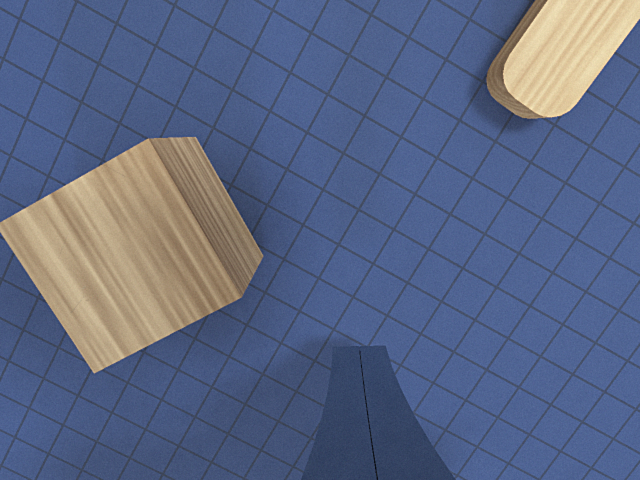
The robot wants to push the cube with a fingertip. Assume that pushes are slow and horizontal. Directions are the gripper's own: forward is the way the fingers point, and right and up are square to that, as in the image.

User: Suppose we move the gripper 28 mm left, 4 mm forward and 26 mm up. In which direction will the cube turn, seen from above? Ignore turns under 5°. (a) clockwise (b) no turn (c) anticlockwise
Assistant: c
